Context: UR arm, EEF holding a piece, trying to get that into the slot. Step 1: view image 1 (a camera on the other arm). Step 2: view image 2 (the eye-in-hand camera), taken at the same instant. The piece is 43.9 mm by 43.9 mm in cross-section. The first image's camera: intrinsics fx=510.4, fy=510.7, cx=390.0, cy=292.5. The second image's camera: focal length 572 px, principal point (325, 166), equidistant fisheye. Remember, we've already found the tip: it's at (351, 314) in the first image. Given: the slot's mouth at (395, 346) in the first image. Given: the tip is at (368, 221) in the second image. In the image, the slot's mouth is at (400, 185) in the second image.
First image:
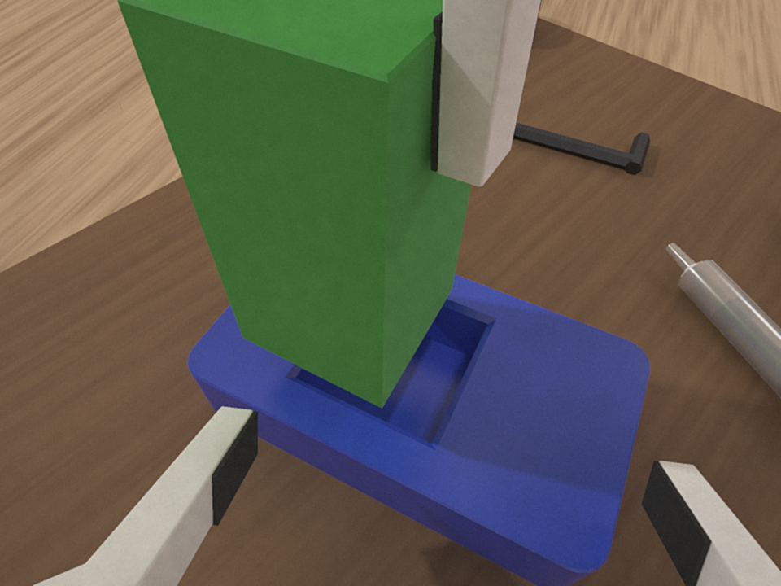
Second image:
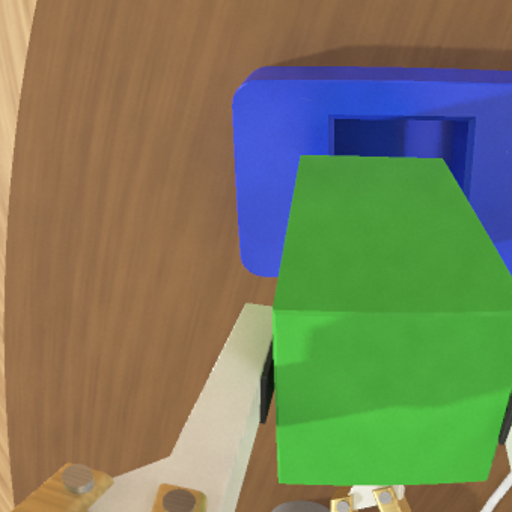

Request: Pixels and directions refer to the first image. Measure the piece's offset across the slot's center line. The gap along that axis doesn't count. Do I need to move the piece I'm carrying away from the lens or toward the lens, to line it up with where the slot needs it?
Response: I need to move it toward the lens.

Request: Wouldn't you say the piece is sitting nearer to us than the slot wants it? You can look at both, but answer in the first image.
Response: No

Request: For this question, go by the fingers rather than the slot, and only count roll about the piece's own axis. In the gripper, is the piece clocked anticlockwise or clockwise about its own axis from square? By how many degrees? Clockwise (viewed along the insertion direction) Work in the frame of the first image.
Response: 4 degrees anticlockwise

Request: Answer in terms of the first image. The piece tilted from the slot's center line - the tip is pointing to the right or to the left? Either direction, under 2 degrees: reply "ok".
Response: ok

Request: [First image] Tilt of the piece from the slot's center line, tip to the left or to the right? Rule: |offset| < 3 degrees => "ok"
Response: ok

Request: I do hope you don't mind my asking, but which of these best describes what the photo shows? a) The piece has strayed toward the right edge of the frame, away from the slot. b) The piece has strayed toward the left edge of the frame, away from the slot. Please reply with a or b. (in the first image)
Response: b

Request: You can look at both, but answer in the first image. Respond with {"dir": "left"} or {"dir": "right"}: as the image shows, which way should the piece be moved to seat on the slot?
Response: {"dir": "right"}

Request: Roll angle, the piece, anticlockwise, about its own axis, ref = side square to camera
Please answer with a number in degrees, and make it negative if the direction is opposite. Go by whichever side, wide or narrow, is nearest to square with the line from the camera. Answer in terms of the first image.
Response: -34
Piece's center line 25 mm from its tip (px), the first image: (348, 255)
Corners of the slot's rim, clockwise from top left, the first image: (366, 271), (488, 320), (432, 441), (294, 374)
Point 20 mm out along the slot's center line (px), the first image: (396, 309)
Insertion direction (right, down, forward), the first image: [-0.01, 0.61, 0.79]
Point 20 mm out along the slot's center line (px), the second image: (406, 208)
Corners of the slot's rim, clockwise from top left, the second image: (334, 120), (470, 122), (459, 244), (333, 244)
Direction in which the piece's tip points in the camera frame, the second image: [0.01, -0.31, 0.95]
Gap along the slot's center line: 17.5 mm
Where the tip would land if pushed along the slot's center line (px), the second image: (366, 200)
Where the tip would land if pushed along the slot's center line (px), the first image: (354, 346)

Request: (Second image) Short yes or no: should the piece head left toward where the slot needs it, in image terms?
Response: No

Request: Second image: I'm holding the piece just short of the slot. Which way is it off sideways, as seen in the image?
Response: Left.
